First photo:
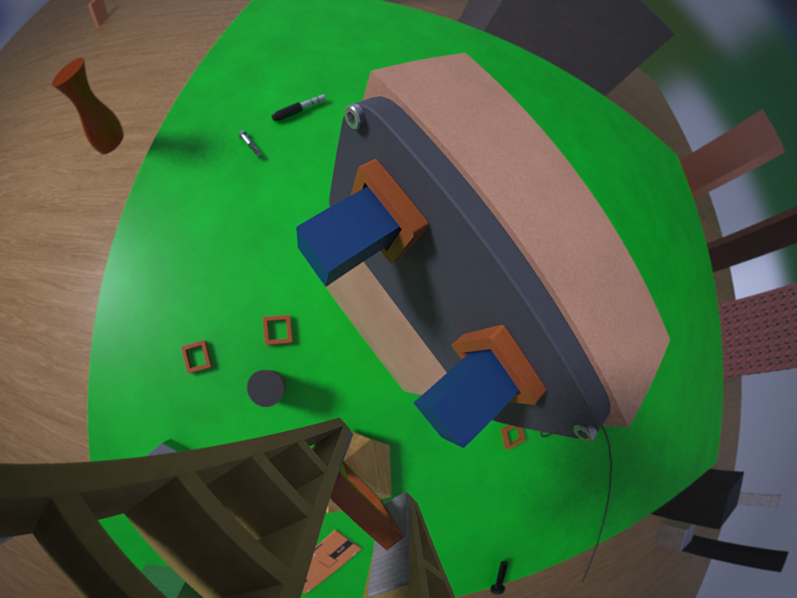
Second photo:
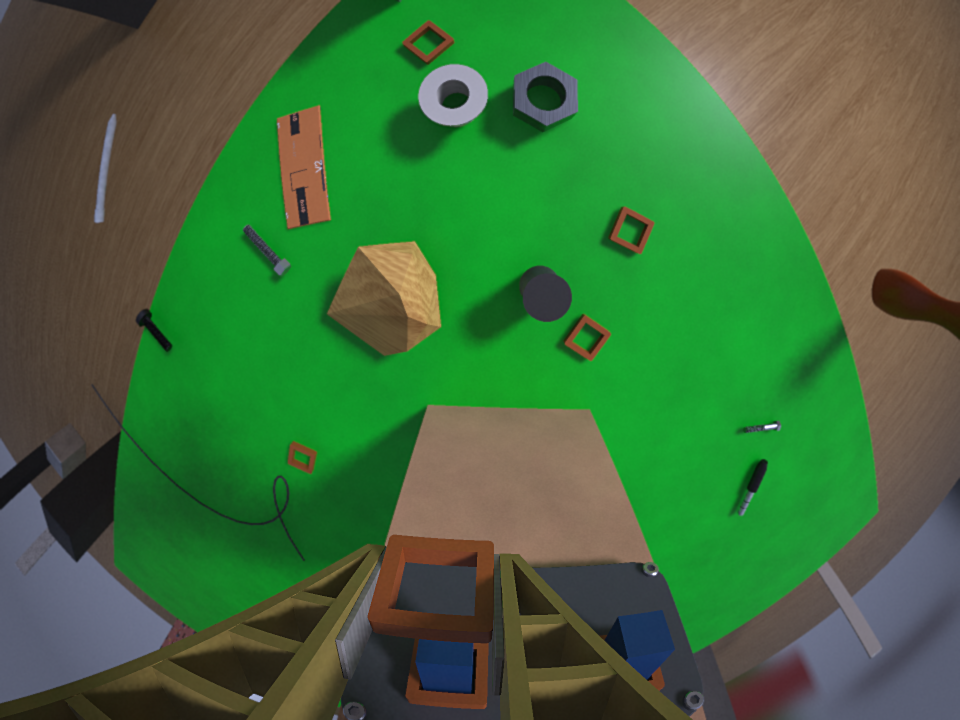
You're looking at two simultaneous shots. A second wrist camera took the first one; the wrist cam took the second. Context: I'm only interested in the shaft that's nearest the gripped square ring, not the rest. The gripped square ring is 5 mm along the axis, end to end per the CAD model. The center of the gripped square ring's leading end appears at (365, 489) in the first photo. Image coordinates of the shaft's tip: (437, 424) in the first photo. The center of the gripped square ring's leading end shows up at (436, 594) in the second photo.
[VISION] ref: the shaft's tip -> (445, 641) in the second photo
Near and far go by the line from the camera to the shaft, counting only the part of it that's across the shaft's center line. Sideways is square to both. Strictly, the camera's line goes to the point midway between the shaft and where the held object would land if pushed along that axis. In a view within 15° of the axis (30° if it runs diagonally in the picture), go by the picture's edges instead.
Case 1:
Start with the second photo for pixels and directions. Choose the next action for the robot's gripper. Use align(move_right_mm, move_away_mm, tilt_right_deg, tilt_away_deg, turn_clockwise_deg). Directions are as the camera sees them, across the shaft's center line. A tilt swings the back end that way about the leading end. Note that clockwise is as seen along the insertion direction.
align(0.8, 0.3, 0, 0, 0)
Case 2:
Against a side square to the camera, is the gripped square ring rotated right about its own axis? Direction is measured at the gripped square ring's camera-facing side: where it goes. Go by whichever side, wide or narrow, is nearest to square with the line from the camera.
no
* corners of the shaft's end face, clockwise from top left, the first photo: (413, 402), (431, 408), (463, 448), (441, 437)
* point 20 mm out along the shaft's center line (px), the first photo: (371, 479)
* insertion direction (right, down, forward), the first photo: [0.75, -0.56, 0.34]
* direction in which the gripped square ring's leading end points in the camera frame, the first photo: [0.75, -0.56, 0.34]
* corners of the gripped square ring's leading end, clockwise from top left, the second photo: (393, 549), (492, 555), (491, 644), (371, 633)
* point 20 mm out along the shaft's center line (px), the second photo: (441, 599)
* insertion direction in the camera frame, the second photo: [-0.02, 0.93, 0.37]
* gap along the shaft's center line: 22.7 mm
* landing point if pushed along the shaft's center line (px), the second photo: (442, 643)
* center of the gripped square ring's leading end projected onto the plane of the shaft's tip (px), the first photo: (439, 427)
